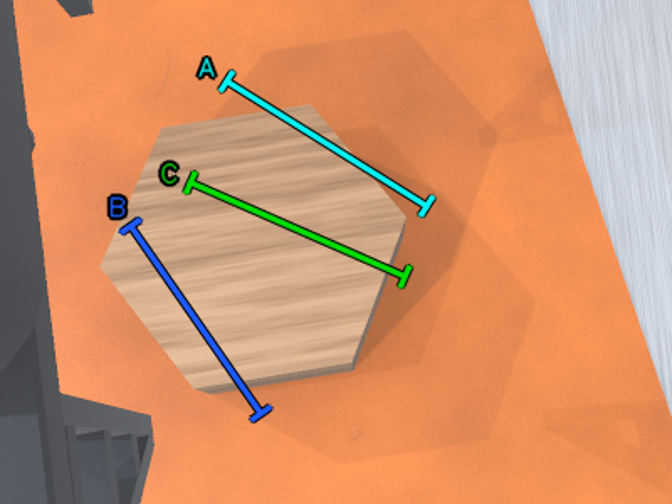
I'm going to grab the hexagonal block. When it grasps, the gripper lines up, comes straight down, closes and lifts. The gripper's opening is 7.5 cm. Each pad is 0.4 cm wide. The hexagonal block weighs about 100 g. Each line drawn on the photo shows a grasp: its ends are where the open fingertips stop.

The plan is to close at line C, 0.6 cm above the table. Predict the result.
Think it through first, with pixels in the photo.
Open fingertips: [190, 182] and [405, 276]
Way in: a finger hits the hexagonal block at [171, 166].
Answer: A finger hits the hexagonal block on the way in.
